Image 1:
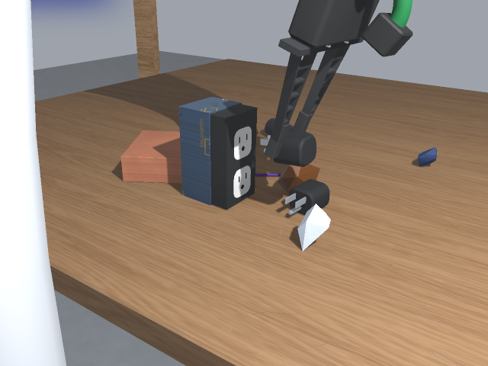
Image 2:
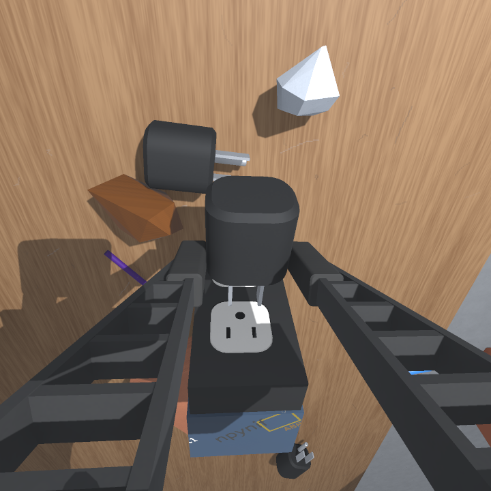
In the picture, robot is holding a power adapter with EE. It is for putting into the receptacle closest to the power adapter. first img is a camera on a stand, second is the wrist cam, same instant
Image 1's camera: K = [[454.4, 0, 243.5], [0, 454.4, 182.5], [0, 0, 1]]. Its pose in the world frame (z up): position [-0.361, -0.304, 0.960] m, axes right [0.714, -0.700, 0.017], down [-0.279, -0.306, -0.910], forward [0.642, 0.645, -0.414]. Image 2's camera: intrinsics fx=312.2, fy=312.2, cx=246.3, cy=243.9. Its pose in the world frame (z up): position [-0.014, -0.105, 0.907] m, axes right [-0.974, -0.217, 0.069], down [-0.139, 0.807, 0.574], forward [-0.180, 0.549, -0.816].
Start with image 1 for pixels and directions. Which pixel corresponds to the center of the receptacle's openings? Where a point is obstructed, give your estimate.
(243, 143)
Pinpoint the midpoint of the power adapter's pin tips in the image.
(264, 144)
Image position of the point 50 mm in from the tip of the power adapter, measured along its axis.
(308, 150)
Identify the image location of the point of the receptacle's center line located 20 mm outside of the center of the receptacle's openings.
(258, 147)
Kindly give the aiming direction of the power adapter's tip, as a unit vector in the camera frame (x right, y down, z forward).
[-0.80, -0.16, 0.57]
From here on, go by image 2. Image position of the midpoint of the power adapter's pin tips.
(243, 291)
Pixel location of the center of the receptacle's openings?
(240, 324)
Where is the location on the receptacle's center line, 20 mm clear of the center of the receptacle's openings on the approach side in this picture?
(242, 295)
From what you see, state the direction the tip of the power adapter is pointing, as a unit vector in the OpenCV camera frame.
[-0.06, 0.75, 0.65]
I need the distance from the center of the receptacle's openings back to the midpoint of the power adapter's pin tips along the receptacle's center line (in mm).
26.3 mm
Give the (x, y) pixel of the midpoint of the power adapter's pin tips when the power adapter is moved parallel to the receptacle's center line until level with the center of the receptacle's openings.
(240, 330)
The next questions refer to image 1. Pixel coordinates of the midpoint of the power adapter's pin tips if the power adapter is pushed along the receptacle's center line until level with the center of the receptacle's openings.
(243, 139)
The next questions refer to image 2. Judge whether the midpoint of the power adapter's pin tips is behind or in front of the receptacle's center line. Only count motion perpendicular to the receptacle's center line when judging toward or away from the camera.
in front
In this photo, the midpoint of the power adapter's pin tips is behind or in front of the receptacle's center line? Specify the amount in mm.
in front, 4.0 mm
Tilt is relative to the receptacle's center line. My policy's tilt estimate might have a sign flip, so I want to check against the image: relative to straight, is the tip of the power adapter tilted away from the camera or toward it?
The tip is tilted away from the camera.
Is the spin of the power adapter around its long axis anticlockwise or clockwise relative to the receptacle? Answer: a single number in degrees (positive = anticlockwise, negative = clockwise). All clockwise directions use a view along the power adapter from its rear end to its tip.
-0.1
